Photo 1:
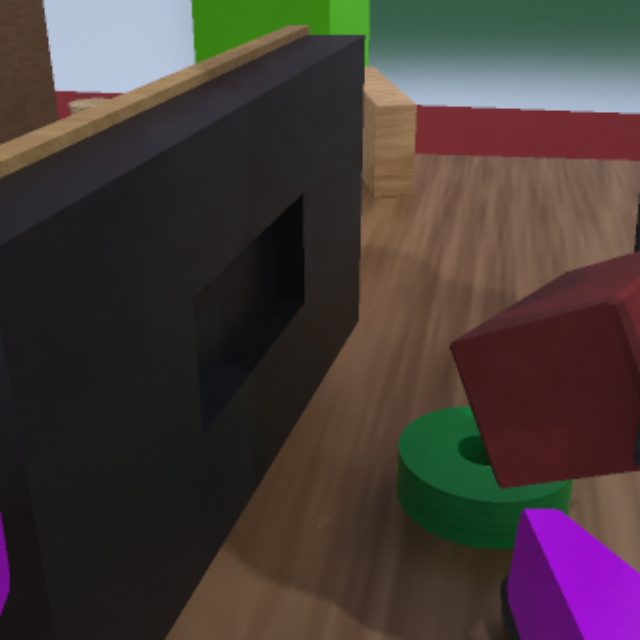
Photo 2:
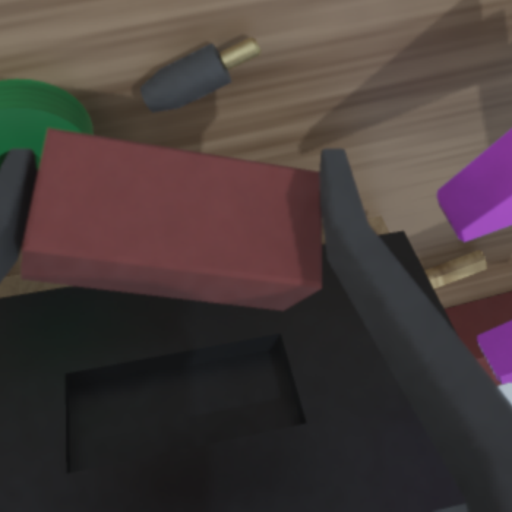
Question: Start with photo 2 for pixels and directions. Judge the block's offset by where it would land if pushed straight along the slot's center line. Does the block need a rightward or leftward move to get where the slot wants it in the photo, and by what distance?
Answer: Rightward, 1 mm
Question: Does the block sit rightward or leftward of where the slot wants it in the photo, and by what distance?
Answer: Leftward, 1 mm
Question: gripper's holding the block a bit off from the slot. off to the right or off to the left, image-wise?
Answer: to the left
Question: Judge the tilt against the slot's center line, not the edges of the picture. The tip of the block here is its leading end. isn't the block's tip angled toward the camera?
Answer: no
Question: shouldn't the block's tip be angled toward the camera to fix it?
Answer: yes
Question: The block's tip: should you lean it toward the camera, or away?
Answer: toward
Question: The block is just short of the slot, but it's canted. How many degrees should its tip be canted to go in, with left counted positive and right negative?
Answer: -11.4°
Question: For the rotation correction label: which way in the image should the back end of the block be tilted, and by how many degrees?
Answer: Left, 11.4°
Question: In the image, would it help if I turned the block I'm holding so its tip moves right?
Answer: Yes
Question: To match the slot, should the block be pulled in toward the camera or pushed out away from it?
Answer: Pulled in
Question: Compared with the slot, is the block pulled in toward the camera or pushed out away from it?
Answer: Pushed out
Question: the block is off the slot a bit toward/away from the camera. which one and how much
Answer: away, 7 mm
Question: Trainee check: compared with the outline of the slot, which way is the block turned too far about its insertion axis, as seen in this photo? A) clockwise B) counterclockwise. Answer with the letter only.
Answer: A
